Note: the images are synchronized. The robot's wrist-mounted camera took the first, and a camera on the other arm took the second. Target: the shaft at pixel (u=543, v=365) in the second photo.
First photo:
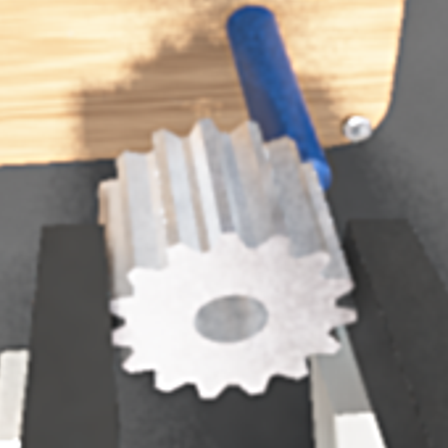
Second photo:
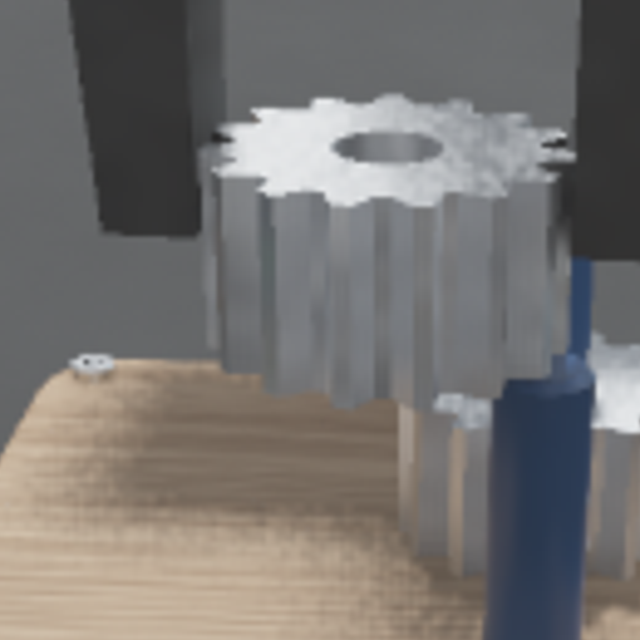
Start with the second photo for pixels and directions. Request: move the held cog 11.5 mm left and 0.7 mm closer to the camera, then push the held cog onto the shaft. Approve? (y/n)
No. That move goes the wrong way. Move the held cog 11.5 mm right and 0.7 mm closer to the camera. Then guide it straight on.
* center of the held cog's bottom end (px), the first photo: (207, 200)
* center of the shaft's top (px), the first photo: (300, 186)
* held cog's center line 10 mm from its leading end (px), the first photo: (223, 280)
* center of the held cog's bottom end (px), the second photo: (387, 339)
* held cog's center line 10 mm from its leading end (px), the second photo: (388, 207)
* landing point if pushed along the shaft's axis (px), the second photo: (387, 358)
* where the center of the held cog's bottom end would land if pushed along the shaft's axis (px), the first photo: (205, 190)
